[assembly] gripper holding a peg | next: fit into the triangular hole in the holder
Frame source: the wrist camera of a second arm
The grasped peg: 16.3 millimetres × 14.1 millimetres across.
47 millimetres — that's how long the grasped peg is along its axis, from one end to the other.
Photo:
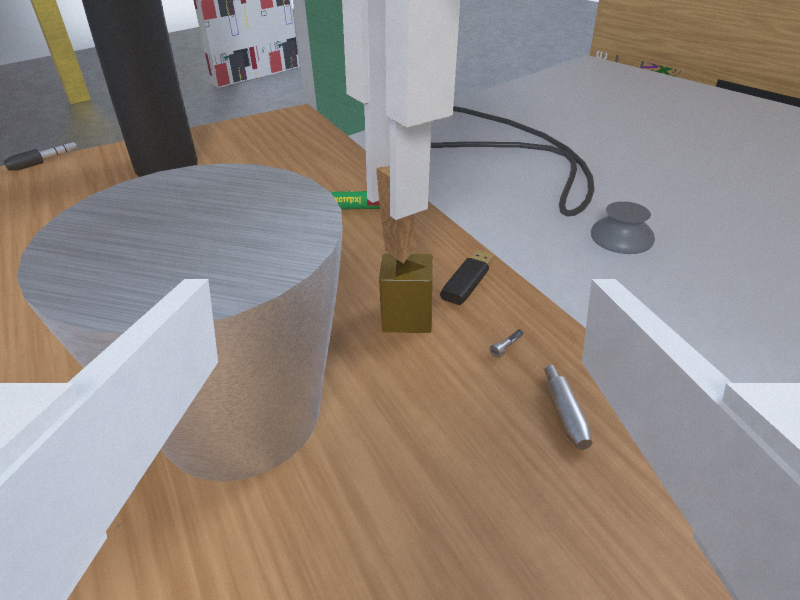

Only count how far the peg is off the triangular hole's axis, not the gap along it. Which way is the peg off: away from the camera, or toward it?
away

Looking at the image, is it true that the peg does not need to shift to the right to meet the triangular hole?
No

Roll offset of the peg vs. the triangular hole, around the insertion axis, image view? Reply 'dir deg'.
ccw 38

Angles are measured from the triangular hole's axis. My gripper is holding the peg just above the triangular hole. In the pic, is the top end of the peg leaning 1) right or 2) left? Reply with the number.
2

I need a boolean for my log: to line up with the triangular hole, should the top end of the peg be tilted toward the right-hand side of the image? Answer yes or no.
yes

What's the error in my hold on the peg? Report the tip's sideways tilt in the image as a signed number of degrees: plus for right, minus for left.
4°
